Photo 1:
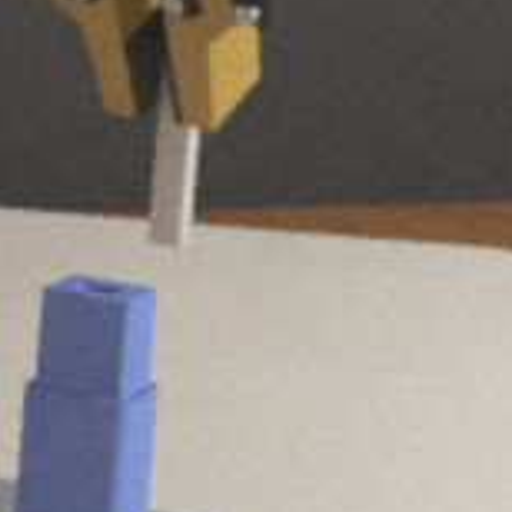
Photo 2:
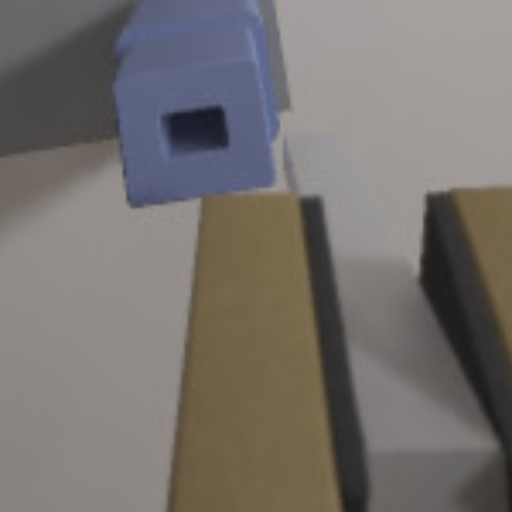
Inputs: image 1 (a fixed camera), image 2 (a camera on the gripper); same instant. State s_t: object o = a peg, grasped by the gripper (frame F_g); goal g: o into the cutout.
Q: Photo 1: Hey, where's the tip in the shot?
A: (168, 244)

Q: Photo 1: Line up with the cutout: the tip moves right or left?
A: Left

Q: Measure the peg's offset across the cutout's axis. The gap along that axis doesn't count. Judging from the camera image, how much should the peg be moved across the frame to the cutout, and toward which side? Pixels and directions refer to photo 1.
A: 12.6 mm toward the left

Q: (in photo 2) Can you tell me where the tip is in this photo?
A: (315, 152)

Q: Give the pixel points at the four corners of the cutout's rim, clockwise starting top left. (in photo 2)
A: (158, 116), (222, 106), (228, 148), (164, 158)

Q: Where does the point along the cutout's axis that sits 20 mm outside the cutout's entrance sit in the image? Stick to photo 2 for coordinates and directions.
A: (188, 198)

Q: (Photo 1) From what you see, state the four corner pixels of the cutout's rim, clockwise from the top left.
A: (76, 287), (86, 282), (123, 289), (113, 294)

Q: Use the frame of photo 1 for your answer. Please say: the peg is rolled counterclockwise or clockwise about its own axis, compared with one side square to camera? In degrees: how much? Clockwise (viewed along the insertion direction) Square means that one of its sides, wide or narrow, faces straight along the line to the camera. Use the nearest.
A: Hard to tell from this view: probably between 36 degrees clockwise and 7 degrees counterclockwise. I'd look again from closer, or from another side.

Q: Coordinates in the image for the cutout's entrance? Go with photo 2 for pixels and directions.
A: (193, 132)

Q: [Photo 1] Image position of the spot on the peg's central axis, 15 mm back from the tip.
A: (174, 169)

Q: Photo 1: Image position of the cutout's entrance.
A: (100, 288)

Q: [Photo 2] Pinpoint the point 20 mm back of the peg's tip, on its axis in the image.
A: (345, 236)

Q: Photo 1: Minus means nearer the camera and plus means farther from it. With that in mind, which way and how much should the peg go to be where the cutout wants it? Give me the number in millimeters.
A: +5.7 mm

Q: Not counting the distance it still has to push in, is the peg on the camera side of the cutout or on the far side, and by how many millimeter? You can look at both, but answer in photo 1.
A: On the camera side, 5.7 mm.

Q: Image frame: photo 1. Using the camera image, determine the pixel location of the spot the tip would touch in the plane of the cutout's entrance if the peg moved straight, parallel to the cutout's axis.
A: (163, 300)

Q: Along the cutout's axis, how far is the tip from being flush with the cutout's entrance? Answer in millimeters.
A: 11.5 mm

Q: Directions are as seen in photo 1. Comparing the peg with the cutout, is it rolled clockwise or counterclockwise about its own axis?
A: Clockwise

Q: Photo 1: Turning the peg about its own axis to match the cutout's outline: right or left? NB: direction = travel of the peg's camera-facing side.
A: Right

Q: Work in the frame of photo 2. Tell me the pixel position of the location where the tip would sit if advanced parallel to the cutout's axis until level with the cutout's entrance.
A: (303, 119)
